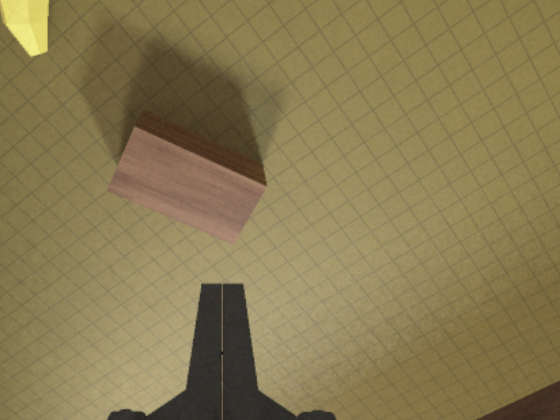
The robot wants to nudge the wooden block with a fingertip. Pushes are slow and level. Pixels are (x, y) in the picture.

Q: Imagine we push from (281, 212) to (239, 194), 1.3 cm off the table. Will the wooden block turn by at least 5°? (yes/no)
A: no
